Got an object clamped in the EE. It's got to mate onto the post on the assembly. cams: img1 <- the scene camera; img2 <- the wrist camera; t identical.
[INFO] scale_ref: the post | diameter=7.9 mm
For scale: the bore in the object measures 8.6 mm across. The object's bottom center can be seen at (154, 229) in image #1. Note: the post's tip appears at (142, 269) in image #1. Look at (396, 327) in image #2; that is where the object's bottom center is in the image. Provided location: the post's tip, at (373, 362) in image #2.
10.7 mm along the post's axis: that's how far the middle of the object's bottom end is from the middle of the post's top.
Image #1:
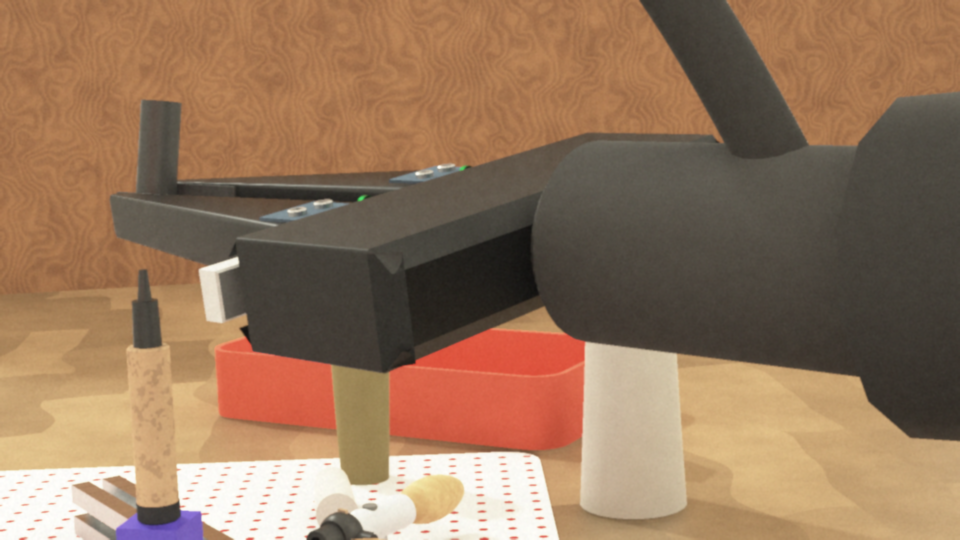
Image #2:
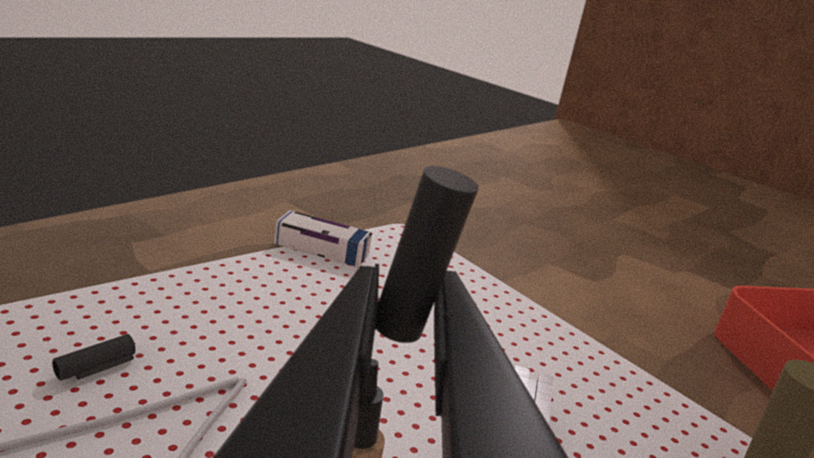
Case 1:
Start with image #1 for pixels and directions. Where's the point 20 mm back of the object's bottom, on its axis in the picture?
(158, 156)

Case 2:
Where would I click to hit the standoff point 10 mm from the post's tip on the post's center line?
(140, 233)

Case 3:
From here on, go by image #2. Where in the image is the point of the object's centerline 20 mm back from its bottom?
(426, 246)

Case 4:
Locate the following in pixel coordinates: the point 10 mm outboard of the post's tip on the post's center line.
(379, 324)

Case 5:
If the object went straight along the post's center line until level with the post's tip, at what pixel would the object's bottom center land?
(389, 368)

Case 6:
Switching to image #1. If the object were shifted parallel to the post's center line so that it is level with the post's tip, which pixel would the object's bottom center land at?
(156, 268)

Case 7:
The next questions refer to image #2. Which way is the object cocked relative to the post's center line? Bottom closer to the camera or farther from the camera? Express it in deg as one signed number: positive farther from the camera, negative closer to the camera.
0

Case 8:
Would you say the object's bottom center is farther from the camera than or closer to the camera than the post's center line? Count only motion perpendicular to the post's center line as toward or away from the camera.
closer

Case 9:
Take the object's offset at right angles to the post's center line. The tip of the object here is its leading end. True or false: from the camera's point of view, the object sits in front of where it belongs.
True

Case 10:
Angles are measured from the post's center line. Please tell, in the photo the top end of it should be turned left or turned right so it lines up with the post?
left

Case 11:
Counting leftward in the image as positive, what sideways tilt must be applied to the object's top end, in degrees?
8°
